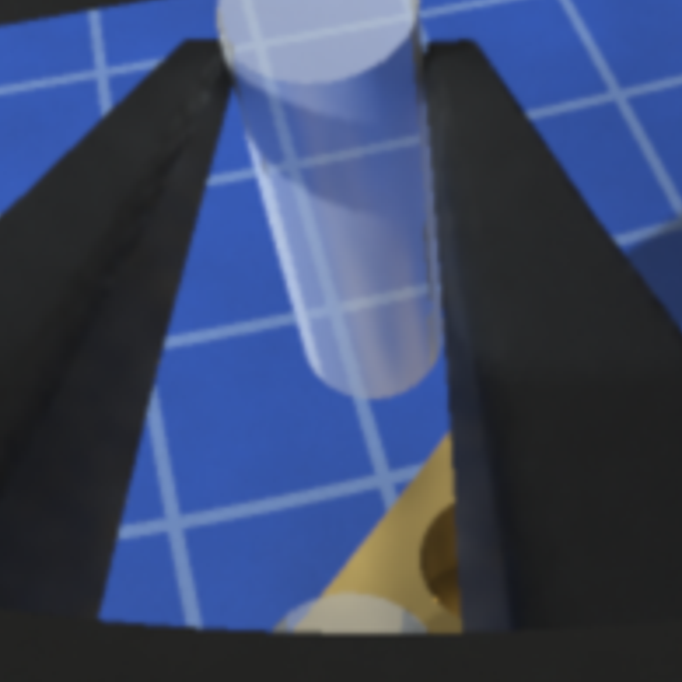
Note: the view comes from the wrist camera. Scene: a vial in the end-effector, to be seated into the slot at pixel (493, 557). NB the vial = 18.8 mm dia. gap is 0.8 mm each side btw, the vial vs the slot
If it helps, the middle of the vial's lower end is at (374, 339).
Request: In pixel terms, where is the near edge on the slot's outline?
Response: (487, 624)
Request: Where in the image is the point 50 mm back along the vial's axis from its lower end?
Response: (337, 122)
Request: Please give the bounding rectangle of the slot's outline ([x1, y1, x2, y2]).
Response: [419, 492, 565, 624]
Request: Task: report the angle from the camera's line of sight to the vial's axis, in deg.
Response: 27 deg
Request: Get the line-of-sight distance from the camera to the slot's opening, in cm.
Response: 17.1 cm
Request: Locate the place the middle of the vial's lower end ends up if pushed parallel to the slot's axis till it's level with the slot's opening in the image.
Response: (374, 398)
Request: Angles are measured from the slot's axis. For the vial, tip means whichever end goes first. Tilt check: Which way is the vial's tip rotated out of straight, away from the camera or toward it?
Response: The tip is rotated 4° away from the camera.
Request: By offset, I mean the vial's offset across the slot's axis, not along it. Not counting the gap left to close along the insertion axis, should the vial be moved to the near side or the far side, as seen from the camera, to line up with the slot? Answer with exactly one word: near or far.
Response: near
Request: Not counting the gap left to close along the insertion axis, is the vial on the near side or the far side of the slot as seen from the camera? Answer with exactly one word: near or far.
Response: far
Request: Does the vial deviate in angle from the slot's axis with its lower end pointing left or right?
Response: Right
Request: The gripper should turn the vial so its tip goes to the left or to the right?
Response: So the tip goes to the left.
